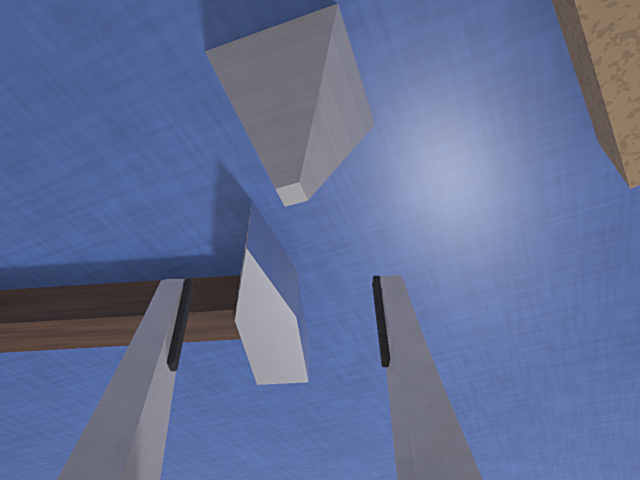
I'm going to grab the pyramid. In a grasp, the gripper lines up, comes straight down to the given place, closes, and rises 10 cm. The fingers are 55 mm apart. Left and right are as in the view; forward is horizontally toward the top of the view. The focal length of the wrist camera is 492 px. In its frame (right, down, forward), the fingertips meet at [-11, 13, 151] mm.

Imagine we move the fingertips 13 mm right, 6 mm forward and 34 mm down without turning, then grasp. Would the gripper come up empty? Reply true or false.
true

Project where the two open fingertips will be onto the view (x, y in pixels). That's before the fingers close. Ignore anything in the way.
[244, 194] and [402, 191]
